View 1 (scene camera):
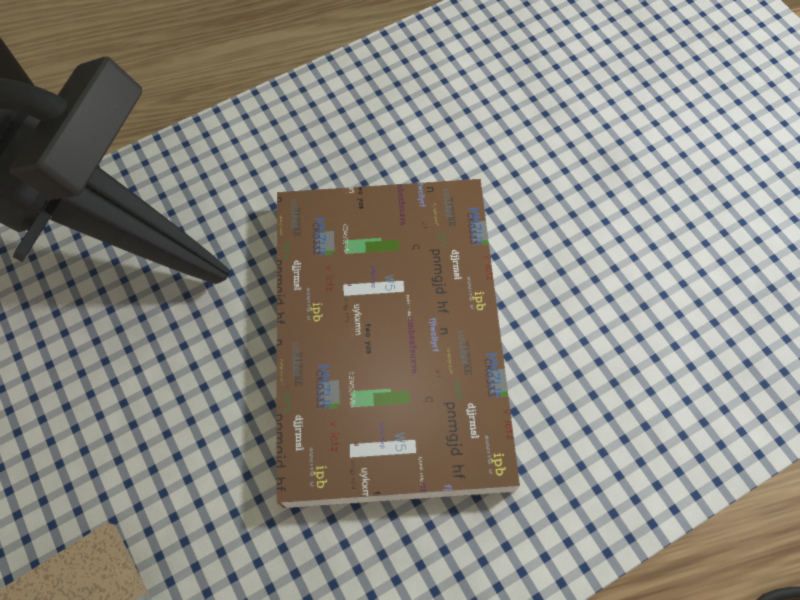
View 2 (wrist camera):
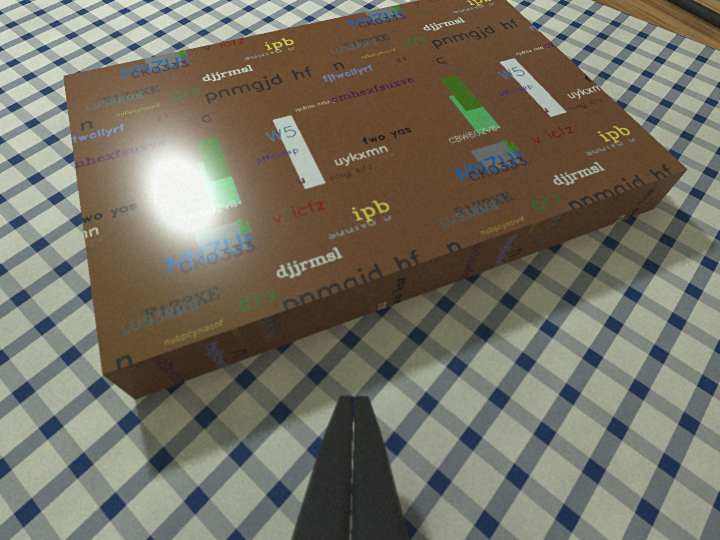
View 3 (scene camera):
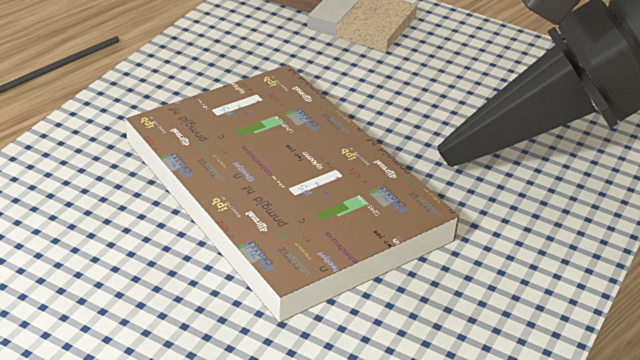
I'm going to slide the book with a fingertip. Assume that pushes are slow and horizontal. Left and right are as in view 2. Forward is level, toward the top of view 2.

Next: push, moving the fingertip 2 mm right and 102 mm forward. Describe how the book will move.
It slides along with almost no turn.

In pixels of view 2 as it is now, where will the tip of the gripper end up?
[360, 146]

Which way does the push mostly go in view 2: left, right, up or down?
up

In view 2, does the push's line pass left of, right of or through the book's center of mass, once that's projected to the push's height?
Through it
